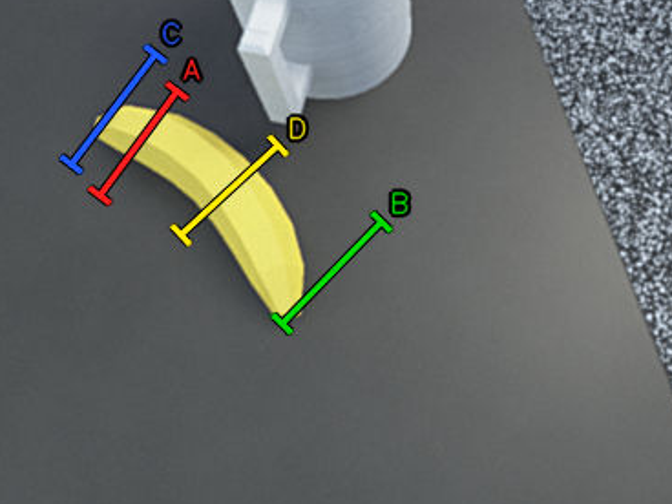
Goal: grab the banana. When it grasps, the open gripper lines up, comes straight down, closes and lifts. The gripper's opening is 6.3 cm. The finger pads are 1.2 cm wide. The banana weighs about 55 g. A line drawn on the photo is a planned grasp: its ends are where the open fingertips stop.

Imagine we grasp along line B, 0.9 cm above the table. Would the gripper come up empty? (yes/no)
yes
